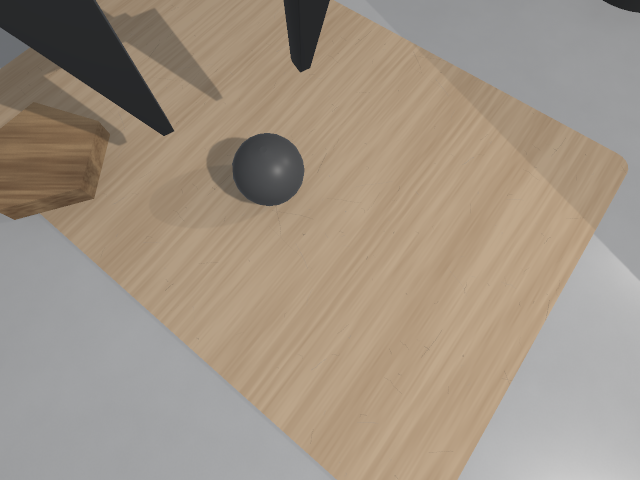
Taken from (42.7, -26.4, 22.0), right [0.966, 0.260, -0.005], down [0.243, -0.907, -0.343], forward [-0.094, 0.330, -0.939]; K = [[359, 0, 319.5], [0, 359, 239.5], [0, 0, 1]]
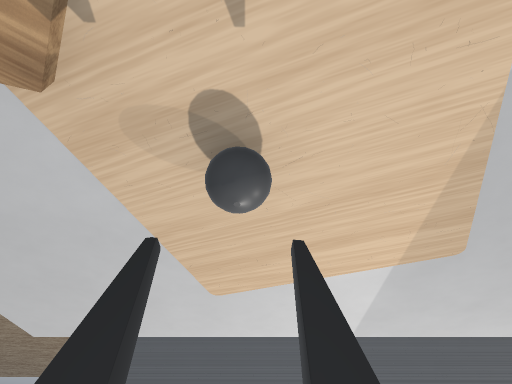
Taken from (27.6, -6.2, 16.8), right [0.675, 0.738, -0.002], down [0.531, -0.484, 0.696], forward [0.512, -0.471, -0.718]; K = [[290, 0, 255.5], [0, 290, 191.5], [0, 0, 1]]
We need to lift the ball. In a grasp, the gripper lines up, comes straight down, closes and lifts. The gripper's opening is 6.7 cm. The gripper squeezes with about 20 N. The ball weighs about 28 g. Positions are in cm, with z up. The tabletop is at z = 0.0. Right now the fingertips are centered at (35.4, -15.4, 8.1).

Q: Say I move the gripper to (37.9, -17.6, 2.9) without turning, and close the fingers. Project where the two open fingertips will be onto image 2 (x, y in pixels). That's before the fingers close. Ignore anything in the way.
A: (188, 210) and (282, 212)

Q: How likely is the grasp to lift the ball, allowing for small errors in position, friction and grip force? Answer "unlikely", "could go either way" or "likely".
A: unlikely
